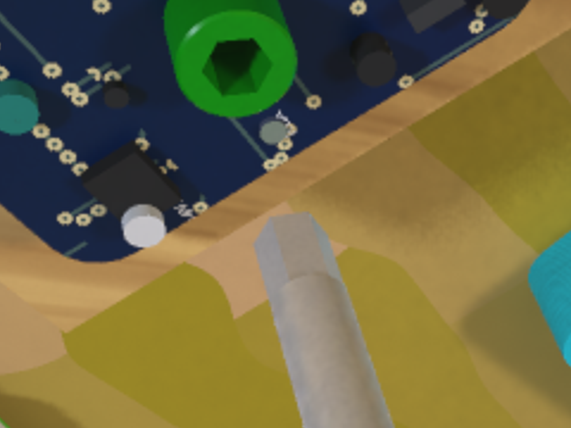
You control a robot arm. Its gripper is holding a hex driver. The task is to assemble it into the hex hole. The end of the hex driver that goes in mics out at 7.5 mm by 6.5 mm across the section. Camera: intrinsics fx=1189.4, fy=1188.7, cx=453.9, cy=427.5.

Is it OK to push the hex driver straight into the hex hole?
Yes. It's lined up and straight, so slide it straight in.

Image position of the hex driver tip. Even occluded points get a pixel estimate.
[289, 236]

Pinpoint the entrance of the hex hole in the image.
[237, 67]

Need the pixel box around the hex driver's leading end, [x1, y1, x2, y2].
[259, 212, 319, 258]

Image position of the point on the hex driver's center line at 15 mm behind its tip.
[321, 340]

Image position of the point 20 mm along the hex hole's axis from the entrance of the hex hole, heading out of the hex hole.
[270, 173]

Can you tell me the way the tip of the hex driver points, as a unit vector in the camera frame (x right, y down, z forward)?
[-0.28, -0.75, 0.60]

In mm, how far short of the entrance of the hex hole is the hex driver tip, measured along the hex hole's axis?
30.4 mm

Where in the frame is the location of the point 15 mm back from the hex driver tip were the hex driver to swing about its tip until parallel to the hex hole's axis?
[321, 340]

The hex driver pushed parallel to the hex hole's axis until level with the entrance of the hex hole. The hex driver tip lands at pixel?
[236, 66]
